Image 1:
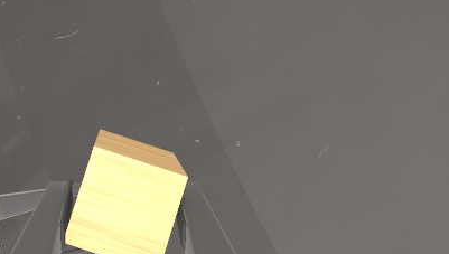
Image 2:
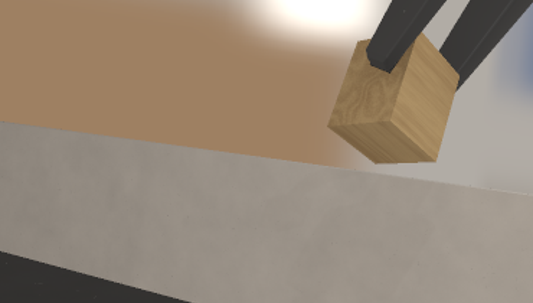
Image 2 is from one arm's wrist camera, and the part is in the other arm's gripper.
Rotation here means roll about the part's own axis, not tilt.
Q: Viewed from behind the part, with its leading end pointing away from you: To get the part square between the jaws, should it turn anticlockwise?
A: yes
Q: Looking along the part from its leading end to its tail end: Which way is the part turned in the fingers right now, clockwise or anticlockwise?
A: anticlockwise
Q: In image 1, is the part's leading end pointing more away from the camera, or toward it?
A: away
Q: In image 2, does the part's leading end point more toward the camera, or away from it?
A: toward
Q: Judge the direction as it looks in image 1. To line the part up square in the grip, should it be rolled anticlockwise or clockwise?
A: anticlockwise
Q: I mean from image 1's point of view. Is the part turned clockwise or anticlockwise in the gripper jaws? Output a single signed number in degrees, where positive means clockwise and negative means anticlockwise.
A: 18
